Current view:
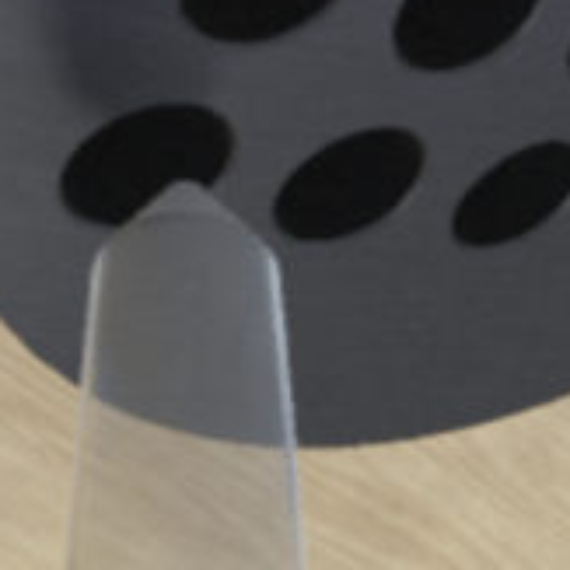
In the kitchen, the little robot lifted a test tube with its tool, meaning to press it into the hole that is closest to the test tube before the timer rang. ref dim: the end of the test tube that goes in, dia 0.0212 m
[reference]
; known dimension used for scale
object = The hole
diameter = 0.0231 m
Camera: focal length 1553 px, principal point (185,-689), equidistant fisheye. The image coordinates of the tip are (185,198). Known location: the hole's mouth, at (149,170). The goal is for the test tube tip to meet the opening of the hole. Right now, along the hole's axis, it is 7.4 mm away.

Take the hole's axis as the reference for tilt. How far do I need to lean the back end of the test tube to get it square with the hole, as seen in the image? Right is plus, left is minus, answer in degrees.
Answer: 14°

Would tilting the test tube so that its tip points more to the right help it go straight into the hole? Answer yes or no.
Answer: no

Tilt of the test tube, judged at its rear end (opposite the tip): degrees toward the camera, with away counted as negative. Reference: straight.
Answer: 22°

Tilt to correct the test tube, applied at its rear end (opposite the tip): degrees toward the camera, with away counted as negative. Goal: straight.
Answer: -22°

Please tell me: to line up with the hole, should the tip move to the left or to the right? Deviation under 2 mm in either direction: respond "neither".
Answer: Left

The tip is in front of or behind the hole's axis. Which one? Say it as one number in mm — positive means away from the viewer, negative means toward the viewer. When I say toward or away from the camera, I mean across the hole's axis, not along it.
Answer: -0.8

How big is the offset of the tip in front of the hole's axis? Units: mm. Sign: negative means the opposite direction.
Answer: 0.8
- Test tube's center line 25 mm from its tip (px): (185,314)
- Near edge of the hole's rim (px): (123,118)
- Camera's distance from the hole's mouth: 20.8 cm
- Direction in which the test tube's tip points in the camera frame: [0.00, 0.00, 1.00]
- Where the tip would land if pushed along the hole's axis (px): (165,159)
